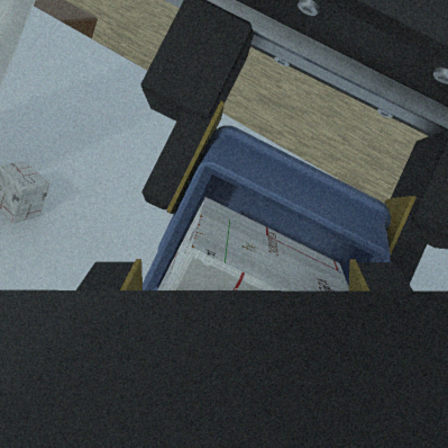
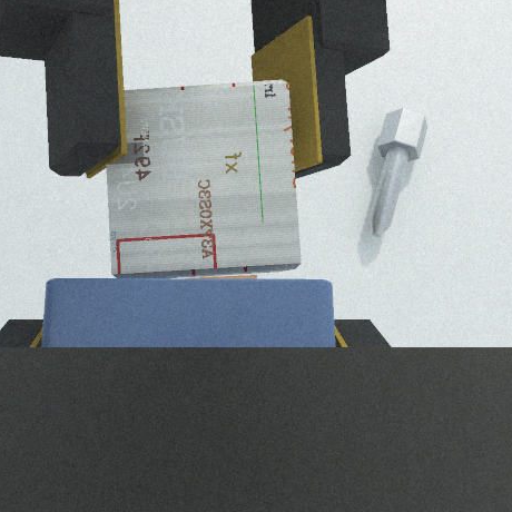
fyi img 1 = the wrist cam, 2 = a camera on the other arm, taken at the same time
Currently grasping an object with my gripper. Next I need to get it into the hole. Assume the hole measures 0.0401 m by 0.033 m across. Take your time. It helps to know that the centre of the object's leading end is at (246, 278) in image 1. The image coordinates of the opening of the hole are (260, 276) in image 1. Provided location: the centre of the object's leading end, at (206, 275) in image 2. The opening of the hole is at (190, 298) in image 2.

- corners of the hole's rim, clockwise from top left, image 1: (210, 177), (374, 260), (304, 365), (153, 291)
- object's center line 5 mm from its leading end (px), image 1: (246, 287)
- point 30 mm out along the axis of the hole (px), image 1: (238, 361)
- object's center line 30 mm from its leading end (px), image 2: (197, 121)
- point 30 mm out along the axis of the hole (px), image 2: (191, 152)
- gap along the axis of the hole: 4.4 mm
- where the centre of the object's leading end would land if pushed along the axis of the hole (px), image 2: (206, 298)
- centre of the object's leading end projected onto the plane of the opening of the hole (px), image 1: (249, 268)
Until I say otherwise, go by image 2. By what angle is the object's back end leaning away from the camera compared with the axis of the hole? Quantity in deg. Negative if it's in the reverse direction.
-11
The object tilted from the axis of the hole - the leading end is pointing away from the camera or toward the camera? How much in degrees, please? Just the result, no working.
away, 11 degrees
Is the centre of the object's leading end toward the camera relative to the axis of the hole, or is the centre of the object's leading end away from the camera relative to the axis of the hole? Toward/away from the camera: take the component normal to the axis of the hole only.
toward
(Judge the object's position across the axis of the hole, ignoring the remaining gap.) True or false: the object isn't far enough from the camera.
True
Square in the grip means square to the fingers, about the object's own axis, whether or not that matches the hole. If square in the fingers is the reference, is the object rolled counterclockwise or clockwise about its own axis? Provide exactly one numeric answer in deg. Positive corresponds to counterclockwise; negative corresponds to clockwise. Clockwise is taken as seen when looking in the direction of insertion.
-27
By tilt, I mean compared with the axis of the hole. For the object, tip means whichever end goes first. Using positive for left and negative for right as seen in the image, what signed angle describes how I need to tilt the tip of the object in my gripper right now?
4°
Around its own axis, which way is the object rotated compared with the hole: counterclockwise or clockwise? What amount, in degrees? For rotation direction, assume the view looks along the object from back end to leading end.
clockwise, 1 degree
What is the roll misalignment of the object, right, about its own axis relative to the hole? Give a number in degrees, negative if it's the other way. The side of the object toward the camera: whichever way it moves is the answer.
-1
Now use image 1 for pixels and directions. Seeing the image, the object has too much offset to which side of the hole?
The left
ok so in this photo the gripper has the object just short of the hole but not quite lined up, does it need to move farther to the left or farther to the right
farther to the right
